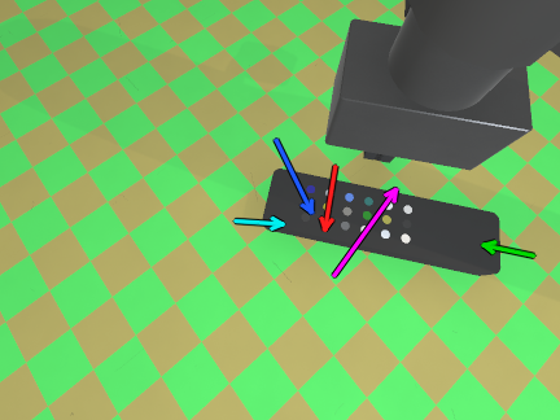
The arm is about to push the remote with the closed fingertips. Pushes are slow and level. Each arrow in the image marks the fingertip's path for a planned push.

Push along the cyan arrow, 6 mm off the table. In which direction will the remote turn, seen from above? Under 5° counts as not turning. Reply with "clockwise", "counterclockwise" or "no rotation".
no rotation
